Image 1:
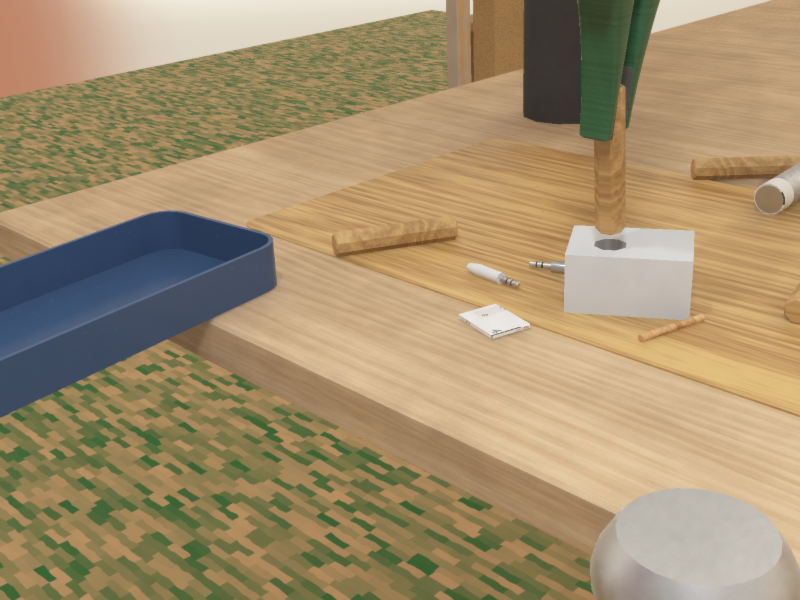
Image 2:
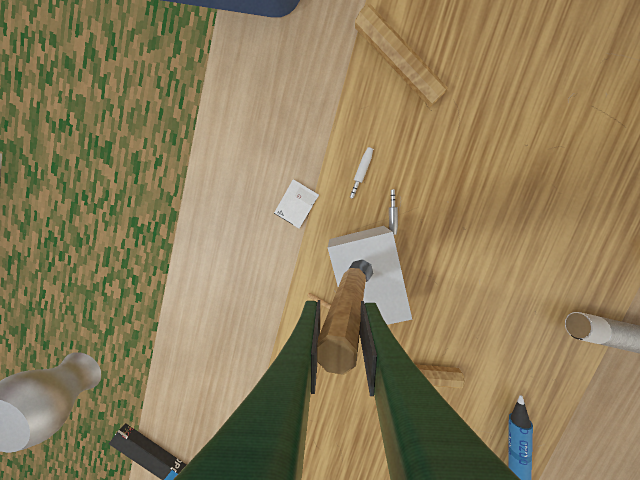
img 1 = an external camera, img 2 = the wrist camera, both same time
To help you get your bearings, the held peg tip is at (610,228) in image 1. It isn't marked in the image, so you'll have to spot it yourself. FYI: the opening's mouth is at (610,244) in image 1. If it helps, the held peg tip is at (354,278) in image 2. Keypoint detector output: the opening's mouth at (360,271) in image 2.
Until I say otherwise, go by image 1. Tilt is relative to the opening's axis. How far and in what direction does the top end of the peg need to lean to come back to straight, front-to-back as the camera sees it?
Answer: 8° away from the camera

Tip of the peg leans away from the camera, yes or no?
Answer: Yes

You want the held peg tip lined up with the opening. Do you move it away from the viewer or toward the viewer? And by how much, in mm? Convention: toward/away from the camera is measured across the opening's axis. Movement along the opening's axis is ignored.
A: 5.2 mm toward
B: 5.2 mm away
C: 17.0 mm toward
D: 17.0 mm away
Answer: B

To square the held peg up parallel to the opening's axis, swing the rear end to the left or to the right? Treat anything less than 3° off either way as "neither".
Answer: neither

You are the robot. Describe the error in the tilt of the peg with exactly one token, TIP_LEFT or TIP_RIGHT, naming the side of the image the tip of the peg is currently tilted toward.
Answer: TIP_RIGHT
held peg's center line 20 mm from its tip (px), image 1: (609,194)
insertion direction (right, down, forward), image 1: [0.04, 0.91, 0.40]
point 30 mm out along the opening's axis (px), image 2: (365,287)
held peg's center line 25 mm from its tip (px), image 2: (350,293)
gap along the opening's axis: 10.7 mm
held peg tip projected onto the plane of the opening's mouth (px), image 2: (353,273)
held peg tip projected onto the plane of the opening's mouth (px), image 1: (609,248)
